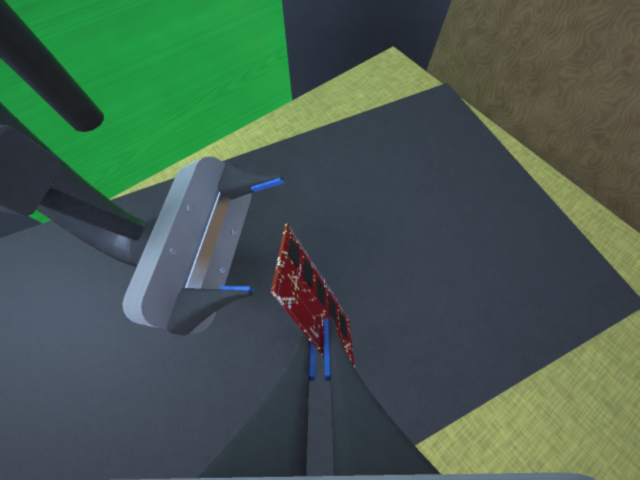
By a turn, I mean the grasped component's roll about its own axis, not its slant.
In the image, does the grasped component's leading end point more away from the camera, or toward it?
away
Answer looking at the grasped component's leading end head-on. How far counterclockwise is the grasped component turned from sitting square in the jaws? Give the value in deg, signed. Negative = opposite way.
-27
